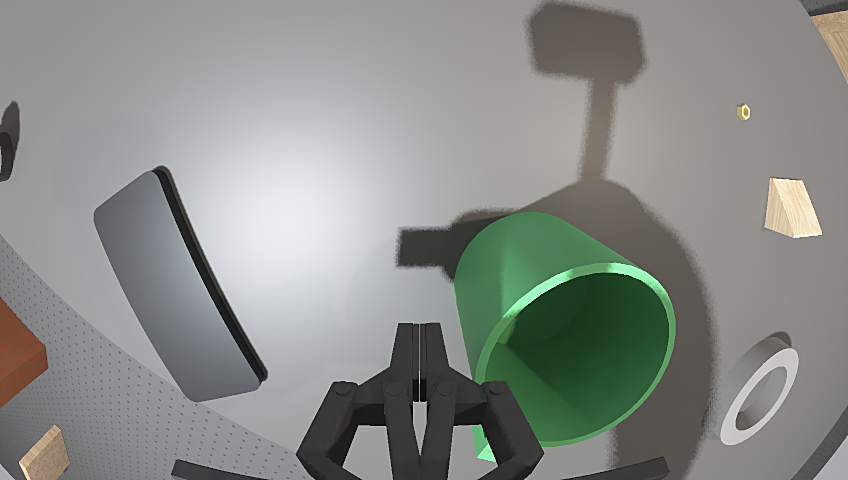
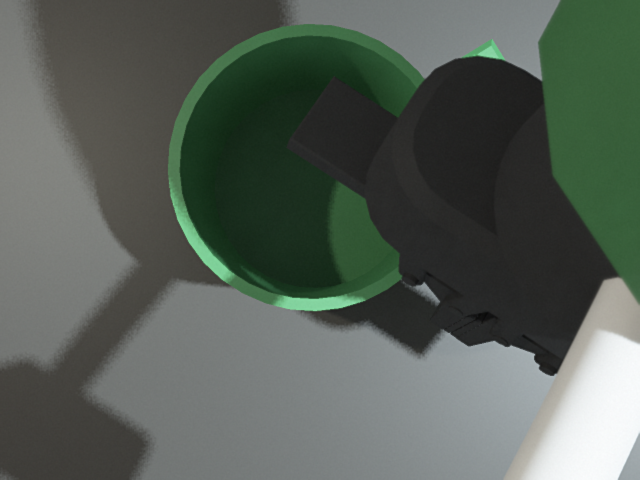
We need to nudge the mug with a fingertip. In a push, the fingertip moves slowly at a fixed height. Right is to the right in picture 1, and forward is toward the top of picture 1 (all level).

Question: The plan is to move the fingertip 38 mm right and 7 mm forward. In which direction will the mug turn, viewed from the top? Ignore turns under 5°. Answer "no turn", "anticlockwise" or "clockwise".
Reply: clockwise

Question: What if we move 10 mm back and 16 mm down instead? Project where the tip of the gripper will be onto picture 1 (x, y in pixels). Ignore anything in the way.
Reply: [419, 338]

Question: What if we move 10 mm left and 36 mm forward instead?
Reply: [386, 240]

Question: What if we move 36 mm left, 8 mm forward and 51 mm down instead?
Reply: [345, 268]

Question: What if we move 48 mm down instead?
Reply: [419, 285]
